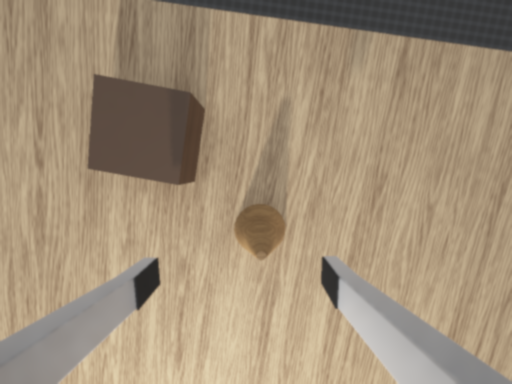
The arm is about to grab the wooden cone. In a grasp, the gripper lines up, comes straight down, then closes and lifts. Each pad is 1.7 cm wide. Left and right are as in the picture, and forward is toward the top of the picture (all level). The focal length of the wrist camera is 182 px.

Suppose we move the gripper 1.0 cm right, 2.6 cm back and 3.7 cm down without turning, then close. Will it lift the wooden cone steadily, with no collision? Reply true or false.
false

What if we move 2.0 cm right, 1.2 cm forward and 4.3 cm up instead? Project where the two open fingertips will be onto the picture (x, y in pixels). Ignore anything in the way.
(150, 307) and (423, 305)

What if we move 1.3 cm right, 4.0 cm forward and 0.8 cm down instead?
(183, 201) and (341, 200)
